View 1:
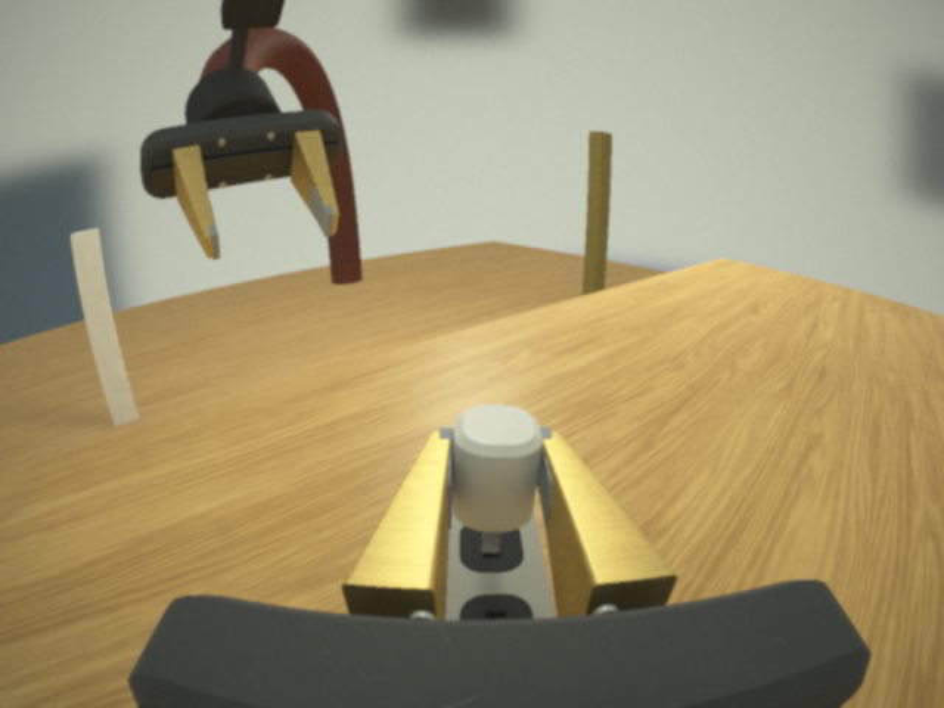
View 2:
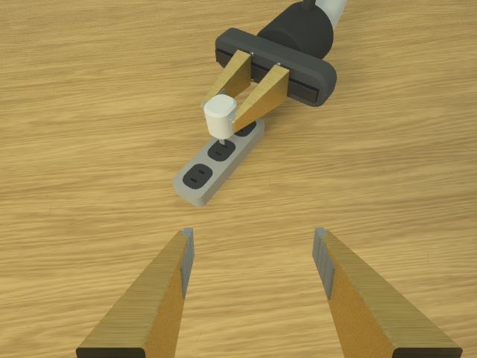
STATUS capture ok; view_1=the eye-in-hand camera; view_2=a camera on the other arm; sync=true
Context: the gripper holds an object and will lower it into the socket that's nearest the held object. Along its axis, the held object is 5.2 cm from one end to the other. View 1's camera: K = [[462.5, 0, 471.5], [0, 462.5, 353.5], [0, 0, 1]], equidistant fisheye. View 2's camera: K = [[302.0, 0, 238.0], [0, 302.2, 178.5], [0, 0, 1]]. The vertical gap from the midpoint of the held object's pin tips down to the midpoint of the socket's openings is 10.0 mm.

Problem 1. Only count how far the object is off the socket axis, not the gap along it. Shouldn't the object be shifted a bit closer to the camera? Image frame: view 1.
No
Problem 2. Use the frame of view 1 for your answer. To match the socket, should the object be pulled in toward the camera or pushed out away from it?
Pushed out
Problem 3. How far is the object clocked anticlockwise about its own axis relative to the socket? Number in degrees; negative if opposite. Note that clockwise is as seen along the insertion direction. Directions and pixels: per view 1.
-1
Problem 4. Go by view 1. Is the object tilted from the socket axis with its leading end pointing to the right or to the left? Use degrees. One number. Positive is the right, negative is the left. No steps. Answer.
-2
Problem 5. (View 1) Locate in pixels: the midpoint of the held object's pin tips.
[489, 540]
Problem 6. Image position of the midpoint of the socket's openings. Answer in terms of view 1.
[490, 544]
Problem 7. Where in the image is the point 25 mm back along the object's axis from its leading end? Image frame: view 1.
[493, 490]
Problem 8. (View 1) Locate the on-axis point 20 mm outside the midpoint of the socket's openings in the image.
[492, 508]
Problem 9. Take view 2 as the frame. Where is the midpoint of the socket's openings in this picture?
[221, 149]
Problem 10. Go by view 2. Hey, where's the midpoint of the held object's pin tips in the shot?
[225, 140]
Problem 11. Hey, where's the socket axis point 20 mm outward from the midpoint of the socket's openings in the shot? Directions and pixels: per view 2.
[219, 137]
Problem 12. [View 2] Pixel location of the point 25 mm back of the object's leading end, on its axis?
[223, 123]
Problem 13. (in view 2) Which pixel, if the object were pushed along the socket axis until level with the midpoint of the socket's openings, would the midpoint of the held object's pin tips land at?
[226, 145]
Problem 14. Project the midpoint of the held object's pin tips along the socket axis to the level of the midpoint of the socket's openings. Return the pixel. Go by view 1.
[488, 557]
